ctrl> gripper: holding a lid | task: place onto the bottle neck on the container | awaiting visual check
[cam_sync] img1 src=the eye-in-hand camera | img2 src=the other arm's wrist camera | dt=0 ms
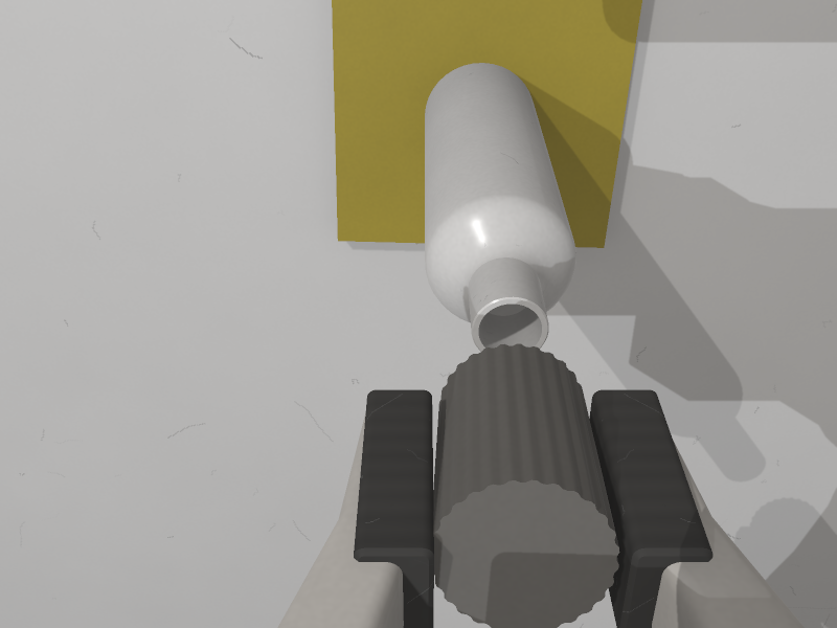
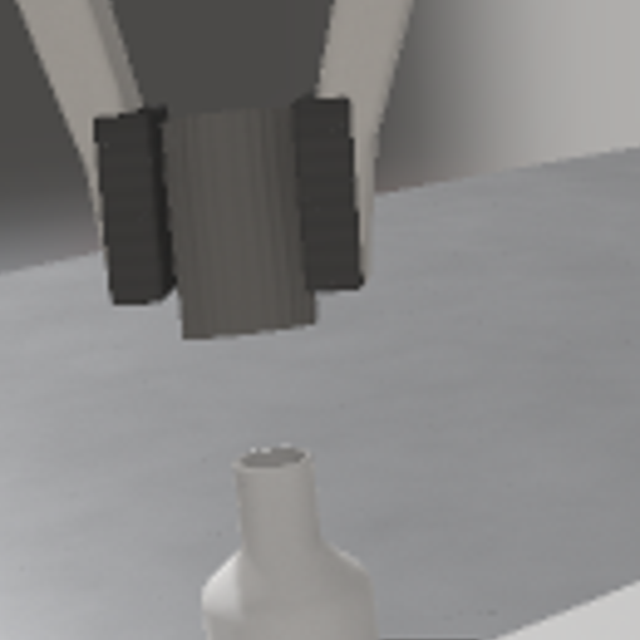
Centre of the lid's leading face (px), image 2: (251, 330)
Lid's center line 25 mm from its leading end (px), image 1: (522, 537)
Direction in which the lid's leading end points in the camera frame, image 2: [0.09, 0.98, 0.17]
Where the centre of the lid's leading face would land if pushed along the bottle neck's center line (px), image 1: (501, 329)
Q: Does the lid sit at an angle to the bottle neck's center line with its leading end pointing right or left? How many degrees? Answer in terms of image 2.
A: Right, 1°
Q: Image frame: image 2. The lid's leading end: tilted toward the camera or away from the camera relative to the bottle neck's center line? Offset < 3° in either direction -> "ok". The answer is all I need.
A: Toward
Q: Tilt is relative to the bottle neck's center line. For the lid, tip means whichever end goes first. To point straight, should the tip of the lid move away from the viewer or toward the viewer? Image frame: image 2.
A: away
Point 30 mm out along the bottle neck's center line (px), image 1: (531, 480)
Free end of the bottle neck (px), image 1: (510, 330)
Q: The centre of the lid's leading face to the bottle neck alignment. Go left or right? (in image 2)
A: Right
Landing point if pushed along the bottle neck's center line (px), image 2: (263, 458)
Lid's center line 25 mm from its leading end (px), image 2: (230, 141)
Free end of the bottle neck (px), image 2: (272, 458)
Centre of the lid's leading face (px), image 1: (511, 409)
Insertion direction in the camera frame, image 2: [0.03, 0.95, 0.32]
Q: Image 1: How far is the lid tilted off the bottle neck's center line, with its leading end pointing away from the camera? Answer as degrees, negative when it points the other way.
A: 9
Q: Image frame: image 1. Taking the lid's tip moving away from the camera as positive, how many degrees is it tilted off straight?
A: 9°
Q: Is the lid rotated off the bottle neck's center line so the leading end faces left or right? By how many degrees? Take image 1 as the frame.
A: Right, 1°
